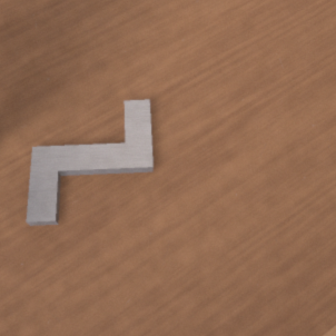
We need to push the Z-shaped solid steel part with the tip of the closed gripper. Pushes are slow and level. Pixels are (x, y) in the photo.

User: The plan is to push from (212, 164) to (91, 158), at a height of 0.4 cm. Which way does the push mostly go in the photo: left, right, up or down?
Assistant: left

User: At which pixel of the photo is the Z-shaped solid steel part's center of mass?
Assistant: (93, 159)

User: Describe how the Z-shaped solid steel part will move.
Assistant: It slides along with almost no turn.
